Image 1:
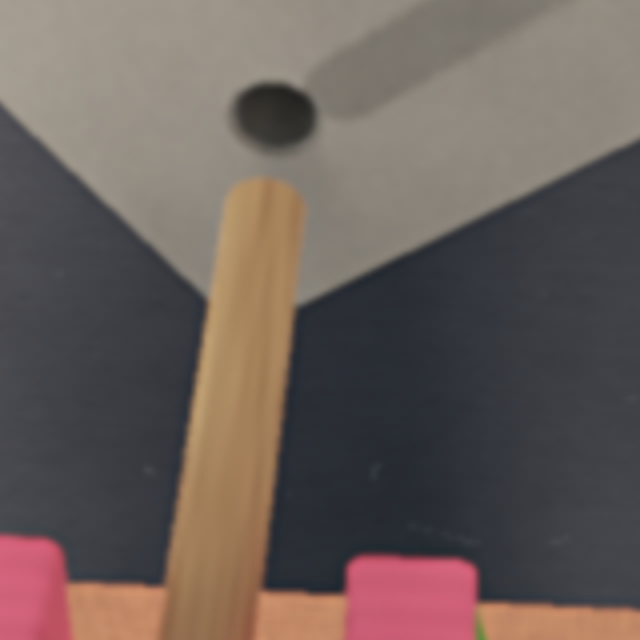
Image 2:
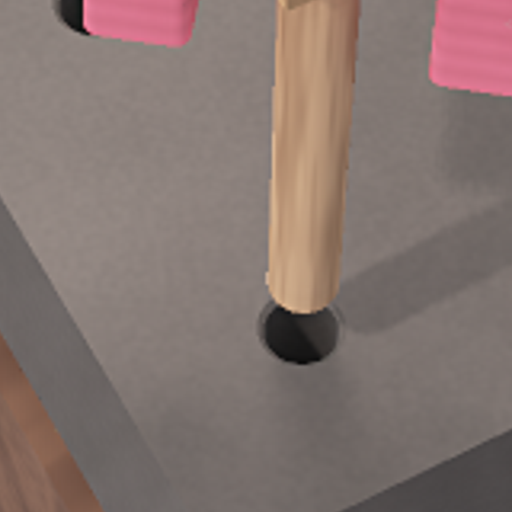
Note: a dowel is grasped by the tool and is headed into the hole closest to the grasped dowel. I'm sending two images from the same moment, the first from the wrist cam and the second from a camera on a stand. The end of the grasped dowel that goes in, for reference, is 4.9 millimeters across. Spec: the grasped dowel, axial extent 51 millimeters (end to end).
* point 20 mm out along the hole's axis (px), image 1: (246, 337)
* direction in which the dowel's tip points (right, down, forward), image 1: [0.00, -0.75, 0.66]

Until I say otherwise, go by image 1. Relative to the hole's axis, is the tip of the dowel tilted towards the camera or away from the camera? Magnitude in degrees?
1° towards
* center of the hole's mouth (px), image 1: (276, 119)
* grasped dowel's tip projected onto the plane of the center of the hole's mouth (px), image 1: (276, 129)
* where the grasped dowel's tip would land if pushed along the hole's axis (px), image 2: (300, 338)
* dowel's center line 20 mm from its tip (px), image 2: (312, 120)
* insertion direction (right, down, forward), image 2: [-0.03, 0.52, 0.86]

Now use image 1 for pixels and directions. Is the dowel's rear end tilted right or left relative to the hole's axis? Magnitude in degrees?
0°
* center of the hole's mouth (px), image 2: (301, 328)

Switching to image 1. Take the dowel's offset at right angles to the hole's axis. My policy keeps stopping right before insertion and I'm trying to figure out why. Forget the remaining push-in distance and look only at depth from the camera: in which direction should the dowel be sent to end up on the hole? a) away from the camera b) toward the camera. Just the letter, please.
b

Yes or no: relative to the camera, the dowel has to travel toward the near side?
Yes
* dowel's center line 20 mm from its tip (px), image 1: (232, 448)
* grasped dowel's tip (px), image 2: (303, 282)
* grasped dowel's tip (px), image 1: (265, 208)
